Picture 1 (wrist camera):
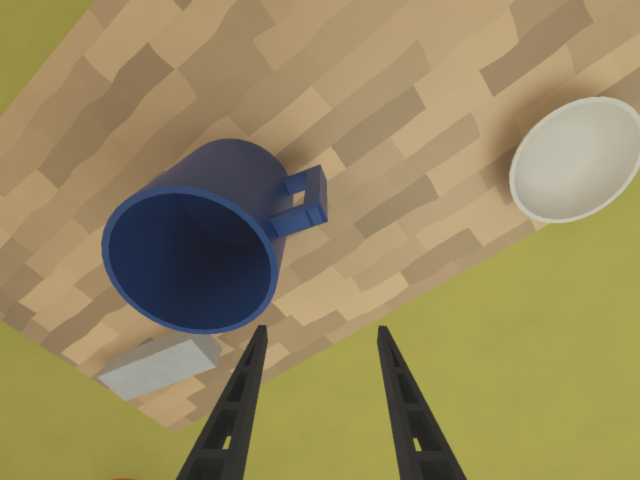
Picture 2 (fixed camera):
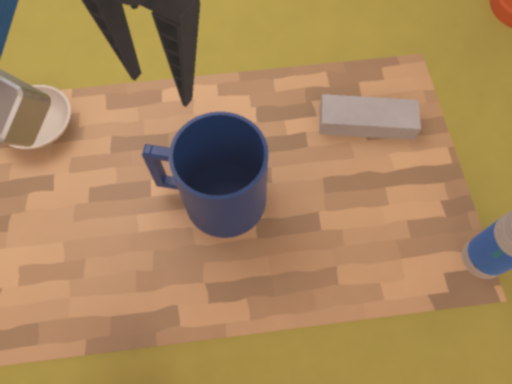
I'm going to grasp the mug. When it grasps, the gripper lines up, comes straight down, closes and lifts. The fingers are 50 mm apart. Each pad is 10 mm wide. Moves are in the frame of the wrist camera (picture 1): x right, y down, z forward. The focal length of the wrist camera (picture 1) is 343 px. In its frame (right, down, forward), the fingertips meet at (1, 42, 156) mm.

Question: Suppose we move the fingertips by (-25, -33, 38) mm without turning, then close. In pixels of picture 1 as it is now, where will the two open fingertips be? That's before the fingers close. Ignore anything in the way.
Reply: (233, 256) and (322, 256)

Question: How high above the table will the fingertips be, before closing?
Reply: 81 mm

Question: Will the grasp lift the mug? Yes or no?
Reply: Yes
